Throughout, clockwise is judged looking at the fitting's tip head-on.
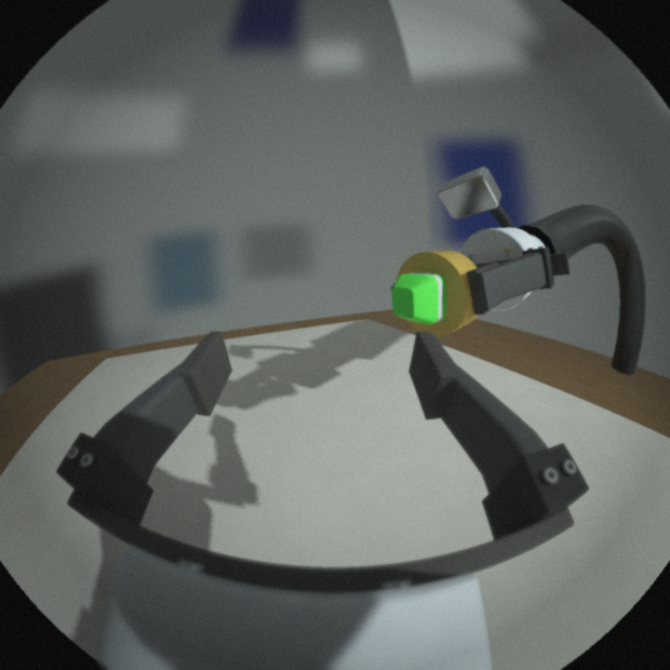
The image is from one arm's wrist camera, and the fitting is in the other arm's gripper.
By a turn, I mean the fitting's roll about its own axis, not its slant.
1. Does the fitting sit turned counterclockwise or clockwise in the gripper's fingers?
Clockwise
